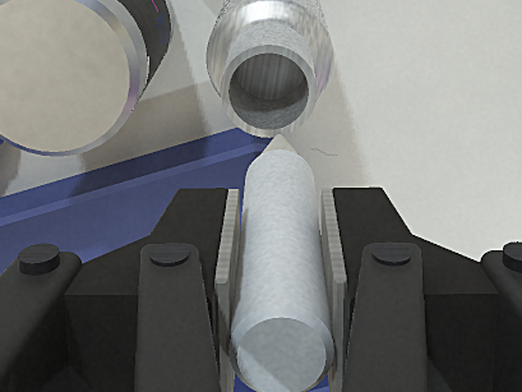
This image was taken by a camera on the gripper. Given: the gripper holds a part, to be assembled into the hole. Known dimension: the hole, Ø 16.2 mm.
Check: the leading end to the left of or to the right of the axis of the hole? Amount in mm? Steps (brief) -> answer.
Leading end at [279, 139], hole at [268, 91]
Gap along the axis ≈ 0.2 mm
Pushed straight in, it lands at [279, 139]
Its miss has a component of 11.3 px right
Scale that way ≈ 4.92 px/mm
Offset = 11.3 / 4.92 = 2.3 mm
So: Right, 2.3 mm

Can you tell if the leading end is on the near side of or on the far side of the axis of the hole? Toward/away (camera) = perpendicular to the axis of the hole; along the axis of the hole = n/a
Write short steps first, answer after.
Leading end at [279, 139], hole at [268, 91]
Gap along the axis ≈ 0.2 mm
Pushed straight in, it lands at [279, 139]
Its miss has a component of 47.1 px to the far side
Scale that way ≈ 4.67 px/mm
Offset = 47.1 / 4.67 = 10.1 mm
So: Far side

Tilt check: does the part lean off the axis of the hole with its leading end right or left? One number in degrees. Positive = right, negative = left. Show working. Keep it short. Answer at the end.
Leading end at [279, 139]
50 mm back along its center line: [280, 270]
If it were straight, that would be at [279, 270]
The difference has a component of 1.0 px right
At about 7.21 px/mm, that's 1.0 / 7.21 = 0.1 mm
Its tail end leans asin(0.1 / 50) = 0° that way
So: 0
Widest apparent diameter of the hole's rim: 80 px
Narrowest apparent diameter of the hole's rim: 76 px
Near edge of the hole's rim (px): [269, 53]
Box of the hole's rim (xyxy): [228, 53, 308, 129]
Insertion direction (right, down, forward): [0.01, -0.23, 0.97]
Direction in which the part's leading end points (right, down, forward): [0.00, -0.23, 0.97]
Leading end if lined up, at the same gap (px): [268, 92]
